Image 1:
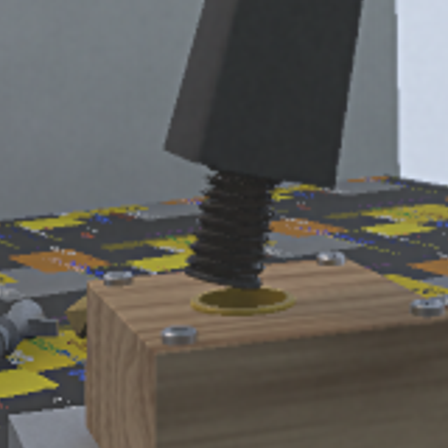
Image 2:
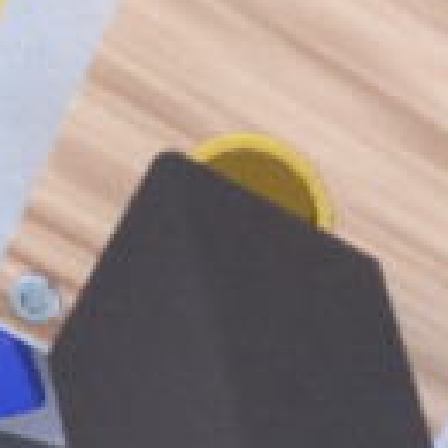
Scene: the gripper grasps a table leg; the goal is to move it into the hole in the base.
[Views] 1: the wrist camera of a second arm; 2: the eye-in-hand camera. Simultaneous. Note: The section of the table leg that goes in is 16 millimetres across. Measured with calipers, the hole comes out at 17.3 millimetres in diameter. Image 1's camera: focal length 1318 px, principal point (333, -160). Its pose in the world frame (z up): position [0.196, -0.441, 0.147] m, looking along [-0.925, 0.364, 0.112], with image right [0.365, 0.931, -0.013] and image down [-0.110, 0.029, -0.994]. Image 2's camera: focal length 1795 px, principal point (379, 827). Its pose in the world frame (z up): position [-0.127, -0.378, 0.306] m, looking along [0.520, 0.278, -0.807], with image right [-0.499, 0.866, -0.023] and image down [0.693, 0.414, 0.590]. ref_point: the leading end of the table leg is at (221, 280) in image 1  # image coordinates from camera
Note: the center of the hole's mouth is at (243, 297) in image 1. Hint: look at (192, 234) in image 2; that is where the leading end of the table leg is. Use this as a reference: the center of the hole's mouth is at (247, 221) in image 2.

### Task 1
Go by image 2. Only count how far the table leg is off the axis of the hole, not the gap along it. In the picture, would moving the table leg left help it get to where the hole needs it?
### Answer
No
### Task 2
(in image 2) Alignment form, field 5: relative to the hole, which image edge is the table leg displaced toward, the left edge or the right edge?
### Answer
Left edge
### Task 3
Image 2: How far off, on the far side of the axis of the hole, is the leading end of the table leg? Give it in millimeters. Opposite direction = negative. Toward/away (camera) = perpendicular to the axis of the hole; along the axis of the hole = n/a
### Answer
2.2
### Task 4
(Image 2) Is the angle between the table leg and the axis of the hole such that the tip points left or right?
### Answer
left
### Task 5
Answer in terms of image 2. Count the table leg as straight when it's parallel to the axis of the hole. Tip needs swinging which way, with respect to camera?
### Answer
Away from the camera.
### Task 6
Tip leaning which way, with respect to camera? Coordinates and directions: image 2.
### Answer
Toward the camera.
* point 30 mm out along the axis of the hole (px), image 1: (242, 140)
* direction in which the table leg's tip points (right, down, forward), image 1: [-0.20, 0.96, -0.20]
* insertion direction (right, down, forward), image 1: [0.01, 0.99, -0.11]
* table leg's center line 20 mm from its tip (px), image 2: (213, 311)
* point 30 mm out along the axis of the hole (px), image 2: (224, 310)
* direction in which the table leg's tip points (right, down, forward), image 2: [-0.19, -0.67, 0.72]
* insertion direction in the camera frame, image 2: [0.02, -0.59, 0.81]
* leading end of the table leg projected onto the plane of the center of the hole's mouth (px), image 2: (196, 222)
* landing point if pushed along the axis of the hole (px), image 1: (222, 303)
